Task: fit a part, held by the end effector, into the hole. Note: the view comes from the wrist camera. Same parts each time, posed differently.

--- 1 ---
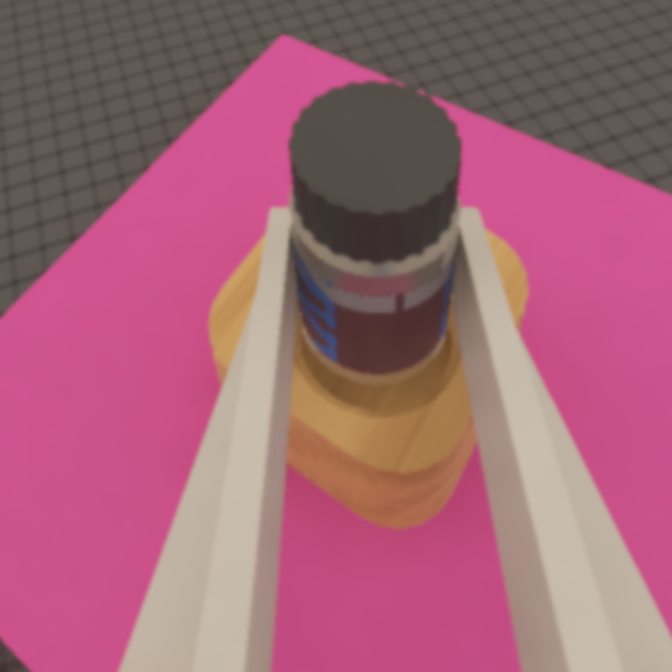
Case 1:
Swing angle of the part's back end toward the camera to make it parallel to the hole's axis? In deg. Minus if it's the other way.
0

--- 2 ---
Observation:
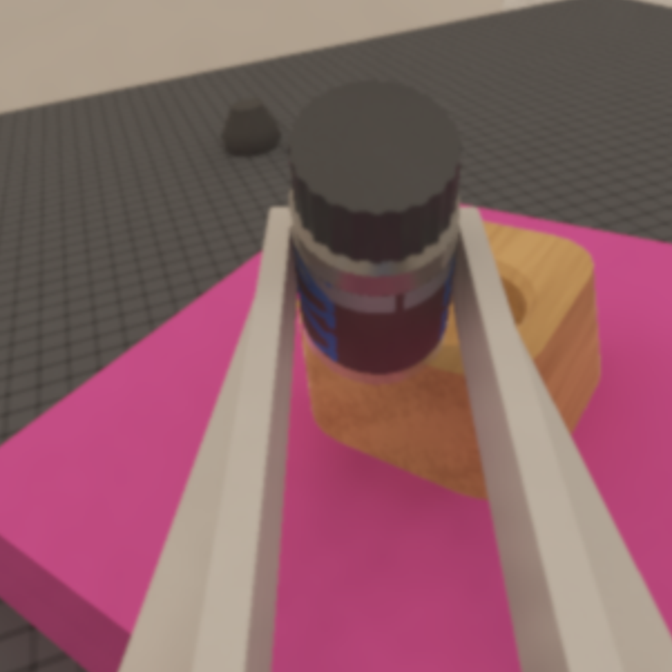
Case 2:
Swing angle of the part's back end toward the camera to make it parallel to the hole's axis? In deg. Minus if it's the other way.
-28
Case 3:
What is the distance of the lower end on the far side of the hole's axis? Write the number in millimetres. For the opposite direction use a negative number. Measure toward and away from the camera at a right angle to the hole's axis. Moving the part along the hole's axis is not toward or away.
-14.6

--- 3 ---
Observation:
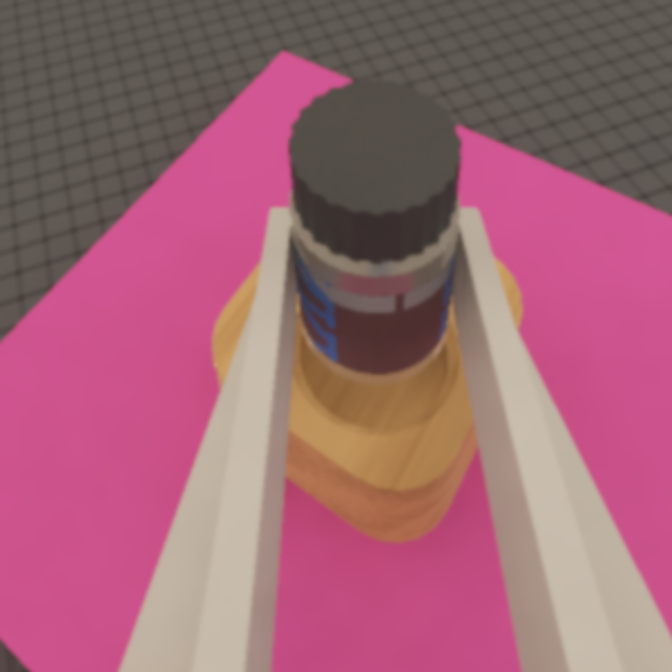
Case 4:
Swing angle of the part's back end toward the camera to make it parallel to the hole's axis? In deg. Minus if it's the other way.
0
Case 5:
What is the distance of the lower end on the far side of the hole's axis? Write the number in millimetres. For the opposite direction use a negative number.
0.0
